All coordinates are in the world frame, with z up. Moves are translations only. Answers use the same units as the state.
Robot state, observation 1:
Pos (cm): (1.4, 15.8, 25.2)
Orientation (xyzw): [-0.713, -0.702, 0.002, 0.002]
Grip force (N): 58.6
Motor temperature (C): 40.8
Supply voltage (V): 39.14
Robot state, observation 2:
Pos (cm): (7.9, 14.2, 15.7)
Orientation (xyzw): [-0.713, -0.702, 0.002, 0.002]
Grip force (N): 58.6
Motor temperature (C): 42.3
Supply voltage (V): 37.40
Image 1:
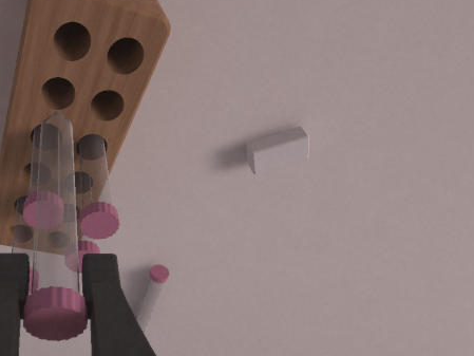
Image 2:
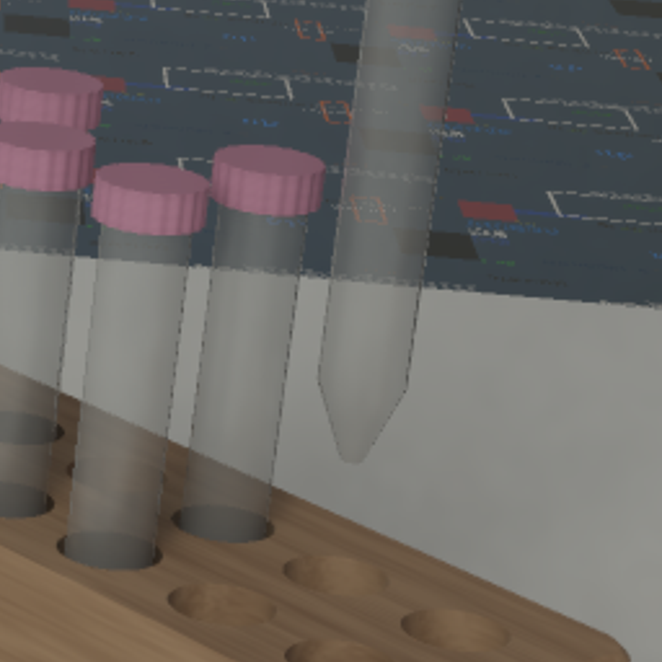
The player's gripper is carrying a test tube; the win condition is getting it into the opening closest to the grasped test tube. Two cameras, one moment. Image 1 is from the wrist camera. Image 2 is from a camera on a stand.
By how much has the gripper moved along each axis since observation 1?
(6.5, -1.6, -9.5)
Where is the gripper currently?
(7.9, 14.2, 15.7)
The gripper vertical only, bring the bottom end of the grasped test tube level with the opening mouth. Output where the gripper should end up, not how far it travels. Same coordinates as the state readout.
(7.9, 14.2, 13.9)
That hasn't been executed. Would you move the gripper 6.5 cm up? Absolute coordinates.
(7.9, 14.2, 22.2)
